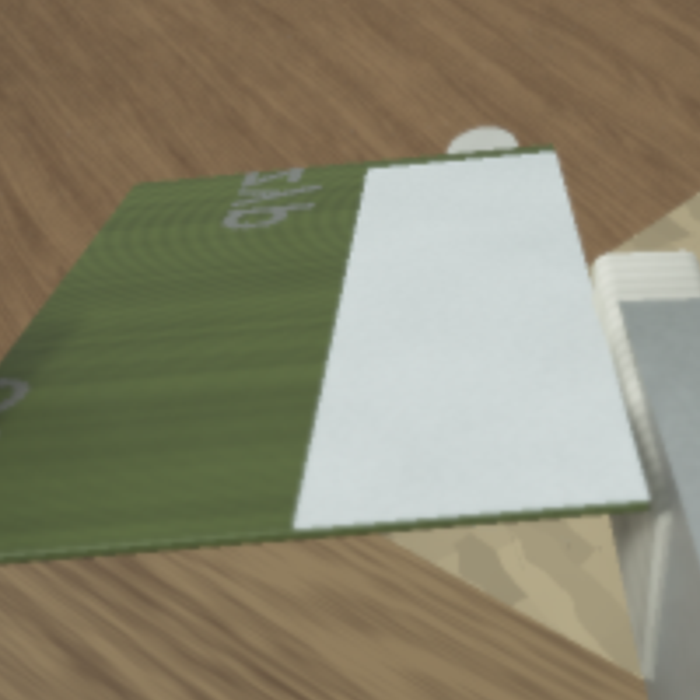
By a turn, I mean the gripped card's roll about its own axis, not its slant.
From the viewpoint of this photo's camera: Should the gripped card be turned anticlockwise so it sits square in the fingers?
No

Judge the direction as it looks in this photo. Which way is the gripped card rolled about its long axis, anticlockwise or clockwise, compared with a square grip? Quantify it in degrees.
Anticlockwise, 4 degrees
